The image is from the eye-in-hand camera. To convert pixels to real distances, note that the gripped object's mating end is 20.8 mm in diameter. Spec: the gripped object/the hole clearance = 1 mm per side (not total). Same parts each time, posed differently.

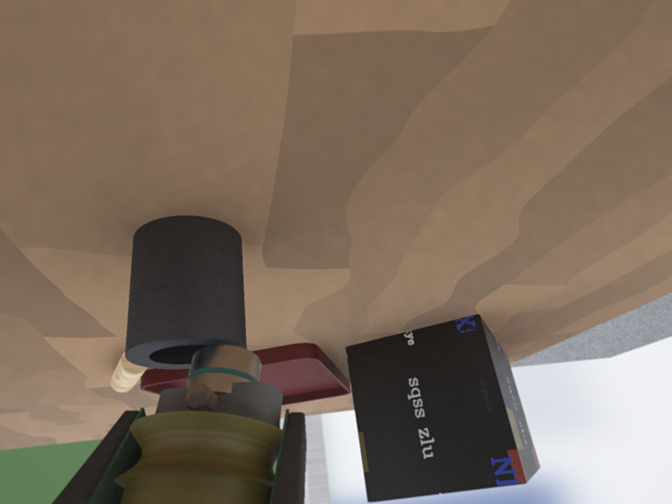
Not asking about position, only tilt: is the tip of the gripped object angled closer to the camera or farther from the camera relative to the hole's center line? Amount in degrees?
11° farther
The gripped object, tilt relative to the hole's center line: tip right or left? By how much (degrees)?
11° right
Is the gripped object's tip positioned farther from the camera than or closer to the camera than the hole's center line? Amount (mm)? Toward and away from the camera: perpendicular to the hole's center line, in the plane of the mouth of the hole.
5 mm closer
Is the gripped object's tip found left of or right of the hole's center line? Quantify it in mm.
12 mm right
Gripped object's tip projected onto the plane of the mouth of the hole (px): (227, 348)

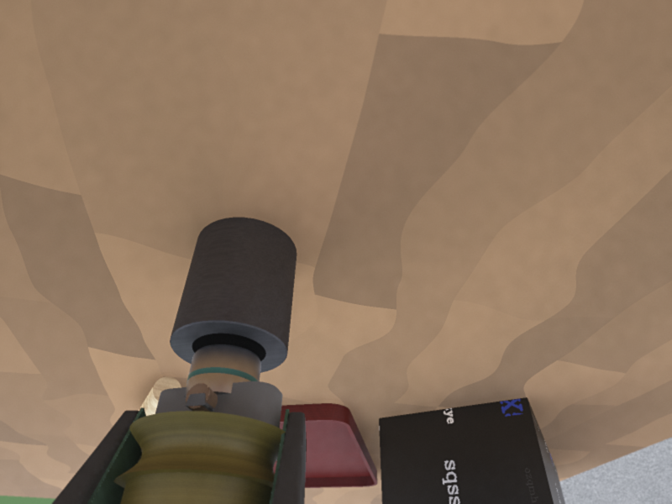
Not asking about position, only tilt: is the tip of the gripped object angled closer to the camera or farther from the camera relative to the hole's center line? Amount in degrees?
0°
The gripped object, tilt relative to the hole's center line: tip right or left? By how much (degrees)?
0°
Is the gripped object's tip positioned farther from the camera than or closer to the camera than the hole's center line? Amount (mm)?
0 mm
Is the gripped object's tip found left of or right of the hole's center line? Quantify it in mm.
0 mm
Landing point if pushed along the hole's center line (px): (229, 351)

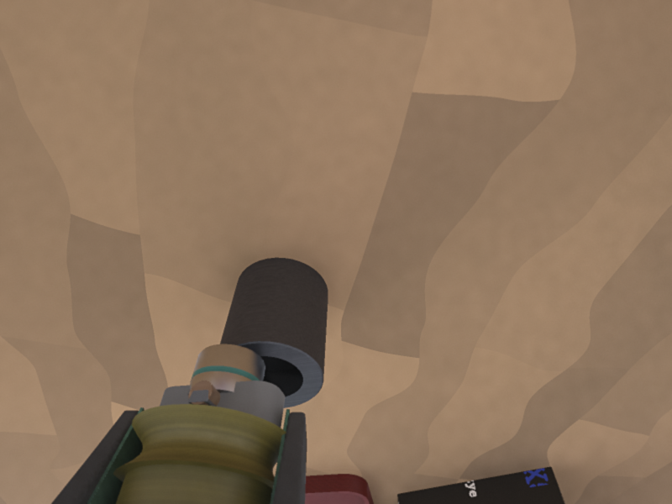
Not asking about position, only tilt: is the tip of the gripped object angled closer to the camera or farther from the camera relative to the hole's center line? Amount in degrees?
9° closer
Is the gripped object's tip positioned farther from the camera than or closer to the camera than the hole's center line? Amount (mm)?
8 mm closer
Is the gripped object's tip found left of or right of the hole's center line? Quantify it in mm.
12 mm left
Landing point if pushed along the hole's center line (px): (233, 356)

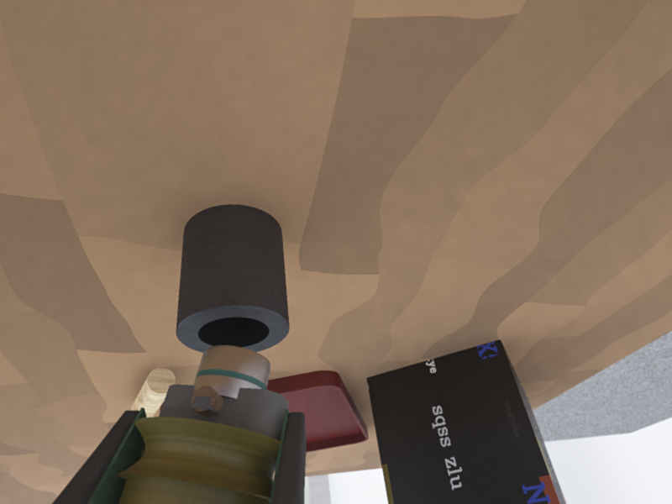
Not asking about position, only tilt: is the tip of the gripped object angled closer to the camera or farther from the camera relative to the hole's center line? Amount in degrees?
3° closer
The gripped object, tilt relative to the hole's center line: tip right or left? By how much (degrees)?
15° right
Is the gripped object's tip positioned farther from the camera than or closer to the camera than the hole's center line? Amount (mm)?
5 mm closer
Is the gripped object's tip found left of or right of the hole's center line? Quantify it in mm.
1 mm right
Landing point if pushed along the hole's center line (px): (237, 325)

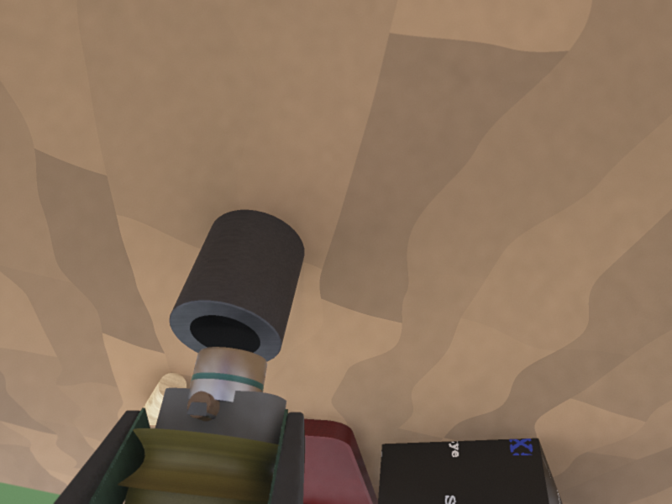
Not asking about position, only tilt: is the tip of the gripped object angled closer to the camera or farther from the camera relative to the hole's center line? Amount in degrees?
13° closer
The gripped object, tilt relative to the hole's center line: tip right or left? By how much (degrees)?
7° left
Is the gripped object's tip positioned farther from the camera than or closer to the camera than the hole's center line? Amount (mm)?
4 mm closer
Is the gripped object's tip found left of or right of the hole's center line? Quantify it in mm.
4 mm right
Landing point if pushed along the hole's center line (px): (240, 334)

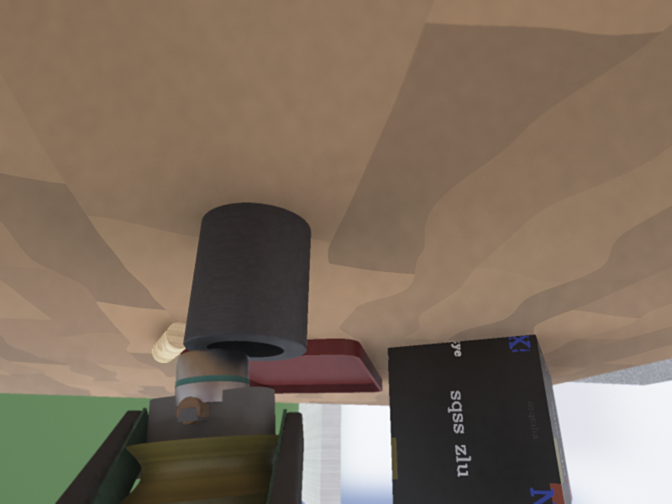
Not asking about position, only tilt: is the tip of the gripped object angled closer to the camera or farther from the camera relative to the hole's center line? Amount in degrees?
1° farther
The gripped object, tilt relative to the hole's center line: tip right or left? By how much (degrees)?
5° left
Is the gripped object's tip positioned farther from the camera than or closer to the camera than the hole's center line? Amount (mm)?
3 mm farther
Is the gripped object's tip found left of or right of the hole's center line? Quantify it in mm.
9 mm left
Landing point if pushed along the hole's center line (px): (214, 349)

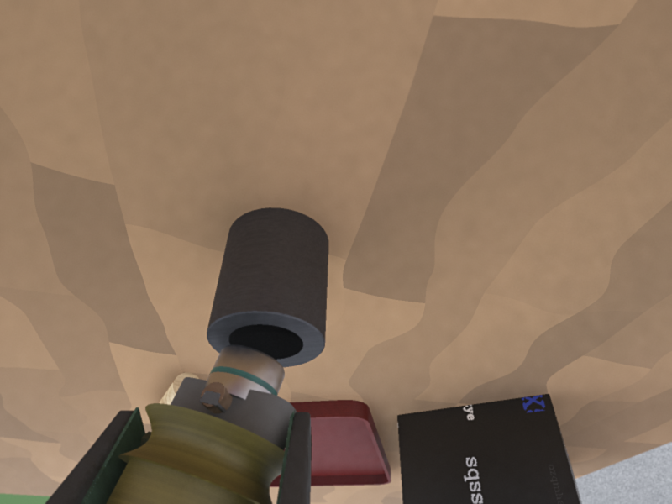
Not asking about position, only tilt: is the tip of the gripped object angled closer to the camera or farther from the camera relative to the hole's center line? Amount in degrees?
4° closer
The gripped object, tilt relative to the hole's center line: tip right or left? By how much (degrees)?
15° right
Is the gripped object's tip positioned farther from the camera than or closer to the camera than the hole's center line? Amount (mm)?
4 mm farther
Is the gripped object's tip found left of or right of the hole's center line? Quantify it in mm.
3 mm left
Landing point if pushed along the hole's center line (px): (255, 347)

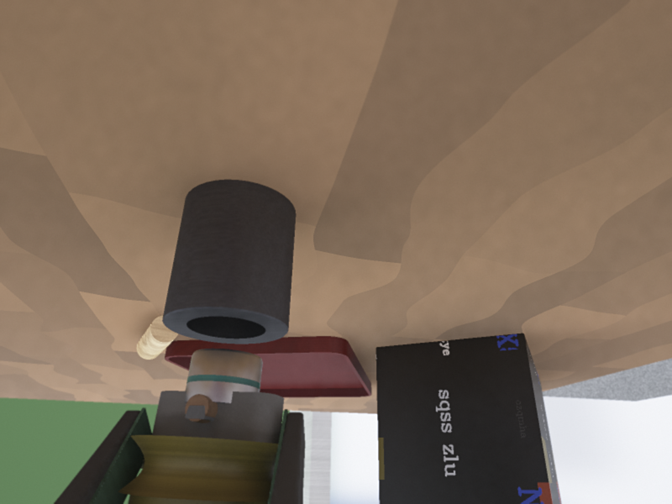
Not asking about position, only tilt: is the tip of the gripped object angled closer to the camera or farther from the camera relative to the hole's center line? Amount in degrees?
1° closer
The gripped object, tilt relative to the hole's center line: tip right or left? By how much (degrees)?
2° right
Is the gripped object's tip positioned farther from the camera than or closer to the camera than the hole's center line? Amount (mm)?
6 mm farther
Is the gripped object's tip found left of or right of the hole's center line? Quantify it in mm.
1 mm right
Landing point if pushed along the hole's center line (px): (231, 334)
